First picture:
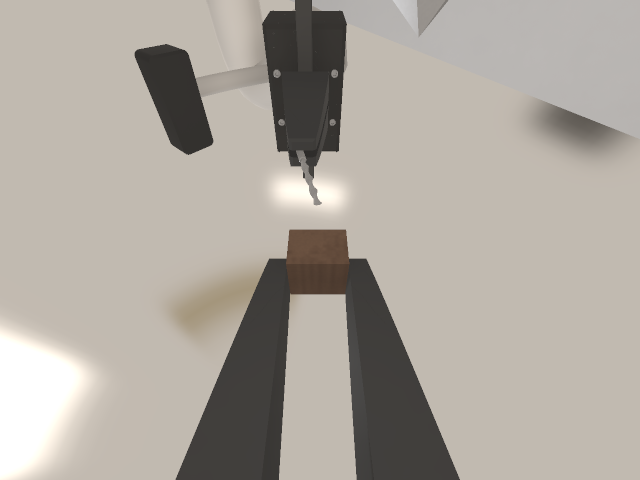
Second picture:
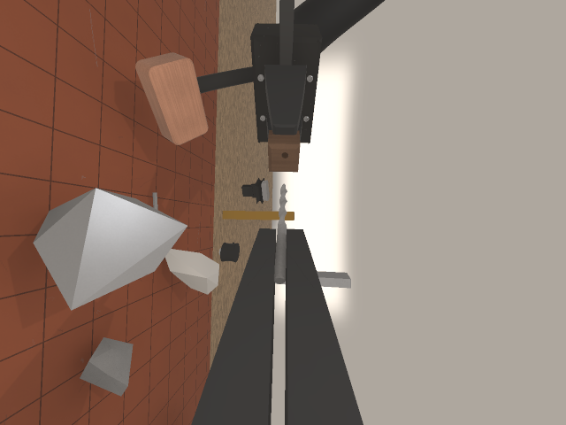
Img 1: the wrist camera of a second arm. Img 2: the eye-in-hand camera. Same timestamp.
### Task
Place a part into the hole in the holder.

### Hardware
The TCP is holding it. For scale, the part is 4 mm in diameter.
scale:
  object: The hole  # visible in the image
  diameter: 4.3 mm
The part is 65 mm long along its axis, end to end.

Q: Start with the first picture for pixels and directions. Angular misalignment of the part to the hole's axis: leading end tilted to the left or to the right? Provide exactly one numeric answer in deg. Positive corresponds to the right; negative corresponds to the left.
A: 13
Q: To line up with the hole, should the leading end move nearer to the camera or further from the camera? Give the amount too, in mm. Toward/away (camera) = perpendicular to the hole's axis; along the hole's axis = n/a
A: 0.5 mm further
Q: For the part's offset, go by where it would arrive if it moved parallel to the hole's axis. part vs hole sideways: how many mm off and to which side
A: 3.9 mm, right
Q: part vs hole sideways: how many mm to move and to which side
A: 3.9 mm, left
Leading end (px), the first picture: (317, 203)
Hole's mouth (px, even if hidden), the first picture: (308, 244)
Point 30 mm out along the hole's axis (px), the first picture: (309, 196)
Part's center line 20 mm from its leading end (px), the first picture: (308, 177)
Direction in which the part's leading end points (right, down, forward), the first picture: [0.23, 0.75, -0.63]
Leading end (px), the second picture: (284, 186)
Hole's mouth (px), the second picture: (285, 155)
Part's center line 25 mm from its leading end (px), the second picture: (282, 212)
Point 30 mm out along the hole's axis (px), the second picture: (284, 188)
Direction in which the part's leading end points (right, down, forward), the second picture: [0.03, -0.58, 0.81]
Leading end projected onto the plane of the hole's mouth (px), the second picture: (284, 160)
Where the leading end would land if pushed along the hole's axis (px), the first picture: (317, 243)
